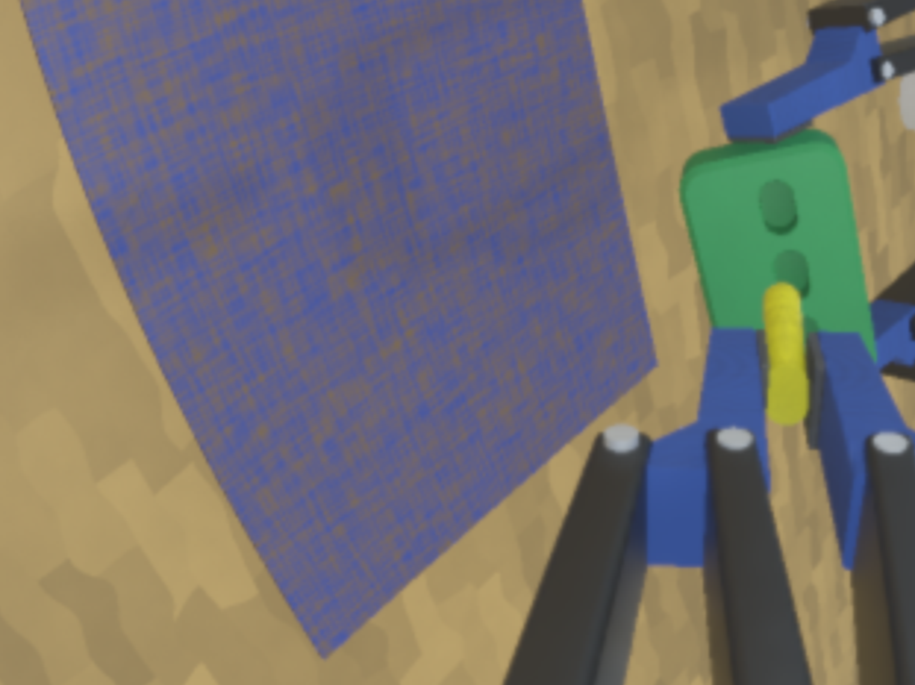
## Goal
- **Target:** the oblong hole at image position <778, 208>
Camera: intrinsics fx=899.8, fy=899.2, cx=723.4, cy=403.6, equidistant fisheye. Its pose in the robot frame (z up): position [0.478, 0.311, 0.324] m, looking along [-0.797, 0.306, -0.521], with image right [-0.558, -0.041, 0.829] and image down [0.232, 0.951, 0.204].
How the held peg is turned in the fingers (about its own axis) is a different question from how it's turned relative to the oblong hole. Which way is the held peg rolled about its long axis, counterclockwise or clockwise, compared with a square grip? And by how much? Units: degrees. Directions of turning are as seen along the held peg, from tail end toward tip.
counterclockwise, 5 deg
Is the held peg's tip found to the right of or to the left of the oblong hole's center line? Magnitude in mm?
left, 2.5 mm
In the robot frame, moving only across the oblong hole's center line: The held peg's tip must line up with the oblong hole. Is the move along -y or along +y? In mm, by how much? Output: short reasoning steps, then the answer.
Move right ≈ 2.5 mm, along [-0.51, -0.20, 0.83]
Move to the far side ≈ -8.3 mm, along [-0.29, 0.95, 0.04]
y: 2.5 × -0.2 + -8.3 × 0.95 = -8.4 mm
So: -y, 8.4 mm
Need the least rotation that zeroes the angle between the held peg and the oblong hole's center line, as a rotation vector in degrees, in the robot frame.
[3, -1, -5]
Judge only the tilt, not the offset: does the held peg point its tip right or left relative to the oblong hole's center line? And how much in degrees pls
right, 2 deg
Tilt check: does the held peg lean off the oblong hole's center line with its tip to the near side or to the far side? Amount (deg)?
near side, 5 deg
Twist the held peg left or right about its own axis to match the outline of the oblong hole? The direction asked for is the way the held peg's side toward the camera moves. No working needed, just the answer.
left
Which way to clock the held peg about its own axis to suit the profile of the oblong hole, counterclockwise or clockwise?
counterclockwise
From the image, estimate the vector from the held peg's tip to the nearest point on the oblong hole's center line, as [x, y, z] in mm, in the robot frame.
[1.1, -8.4, 1.7]
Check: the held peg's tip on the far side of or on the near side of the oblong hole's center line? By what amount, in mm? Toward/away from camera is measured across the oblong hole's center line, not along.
far side, 8.3 mm
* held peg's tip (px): (781, 311)
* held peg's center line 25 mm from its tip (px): (786, 383)
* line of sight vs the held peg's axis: 30 deg
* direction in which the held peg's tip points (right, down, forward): [0.02, -0.59, 0.81]
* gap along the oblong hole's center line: 40.1 mm
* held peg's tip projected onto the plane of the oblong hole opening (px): (772, 242)
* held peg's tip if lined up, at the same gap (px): (788, 272)
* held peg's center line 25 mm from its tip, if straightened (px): (789, 371)
